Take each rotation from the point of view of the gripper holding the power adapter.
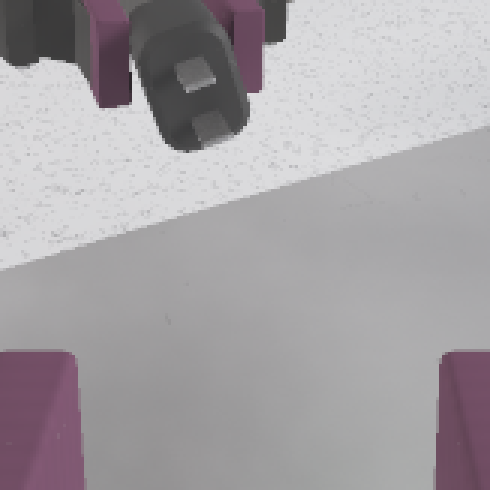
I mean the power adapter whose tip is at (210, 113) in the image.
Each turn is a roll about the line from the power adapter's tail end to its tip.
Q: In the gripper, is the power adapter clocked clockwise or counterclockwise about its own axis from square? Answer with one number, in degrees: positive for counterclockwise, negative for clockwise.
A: -15.5
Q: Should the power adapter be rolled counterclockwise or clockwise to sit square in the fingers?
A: Counterclockwise
